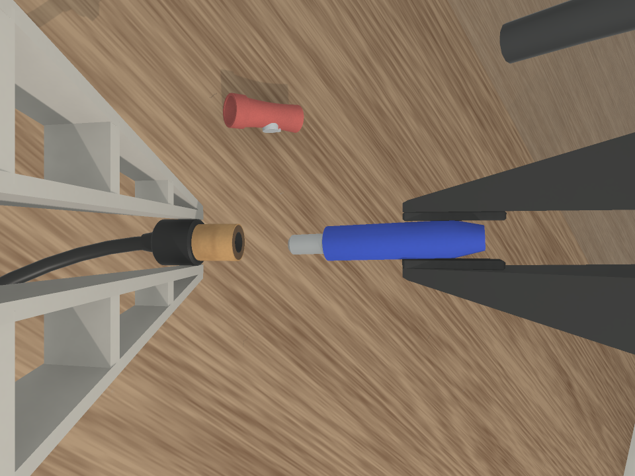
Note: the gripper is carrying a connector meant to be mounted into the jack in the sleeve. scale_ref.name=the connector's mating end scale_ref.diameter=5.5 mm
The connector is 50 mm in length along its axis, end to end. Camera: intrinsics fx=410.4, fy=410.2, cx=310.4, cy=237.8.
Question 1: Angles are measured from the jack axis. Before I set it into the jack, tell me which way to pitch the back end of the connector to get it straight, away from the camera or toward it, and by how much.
Away from the camera by 10°
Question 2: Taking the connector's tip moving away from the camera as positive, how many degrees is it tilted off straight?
10°
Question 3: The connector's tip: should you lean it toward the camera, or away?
toward
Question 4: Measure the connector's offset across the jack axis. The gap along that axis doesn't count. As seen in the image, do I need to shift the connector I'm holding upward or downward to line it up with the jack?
upward
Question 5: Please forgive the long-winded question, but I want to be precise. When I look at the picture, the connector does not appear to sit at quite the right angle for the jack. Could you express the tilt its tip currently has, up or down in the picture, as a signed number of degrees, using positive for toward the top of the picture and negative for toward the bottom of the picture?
-2°
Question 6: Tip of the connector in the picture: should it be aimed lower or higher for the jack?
higher
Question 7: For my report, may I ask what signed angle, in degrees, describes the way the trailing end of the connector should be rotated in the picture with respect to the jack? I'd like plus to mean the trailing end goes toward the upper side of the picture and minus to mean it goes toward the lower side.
-2°
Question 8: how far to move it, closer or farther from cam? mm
farther, 1.3 mm
